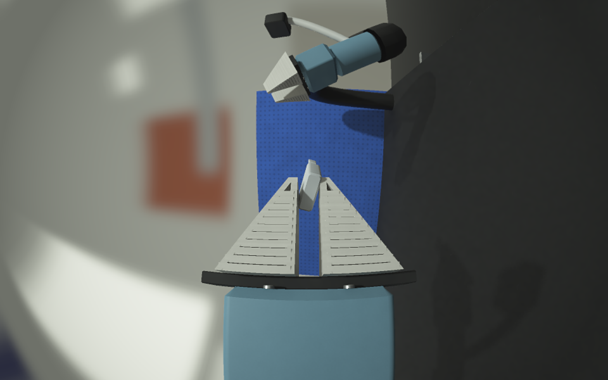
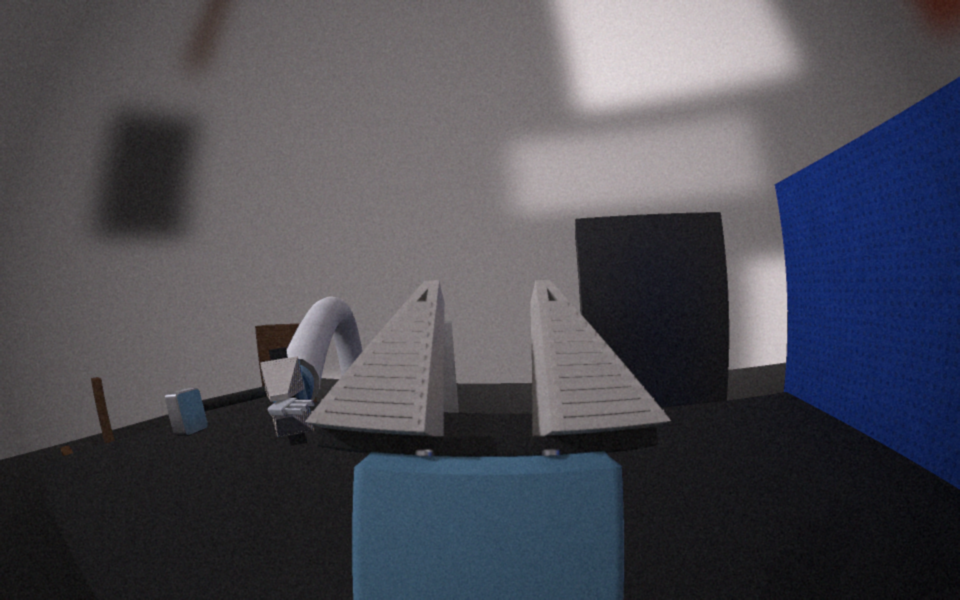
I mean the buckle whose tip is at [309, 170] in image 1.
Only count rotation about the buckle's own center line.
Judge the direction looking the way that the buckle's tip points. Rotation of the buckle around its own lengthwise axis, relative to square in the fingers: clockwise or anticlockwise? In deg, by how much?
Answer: Clockwise, 16°
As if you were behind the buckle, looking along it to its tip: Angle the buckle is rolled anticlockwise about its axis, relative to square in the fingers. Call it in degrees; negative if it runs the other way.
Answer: -16
